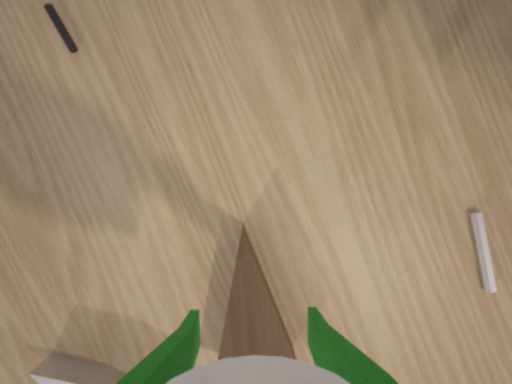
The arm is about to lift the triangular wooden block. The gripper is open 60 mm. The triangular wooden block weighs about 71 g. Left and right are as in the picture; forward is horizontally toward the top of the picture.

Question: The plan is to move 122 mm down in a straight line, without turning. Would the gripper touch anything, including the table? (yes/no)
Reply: yes
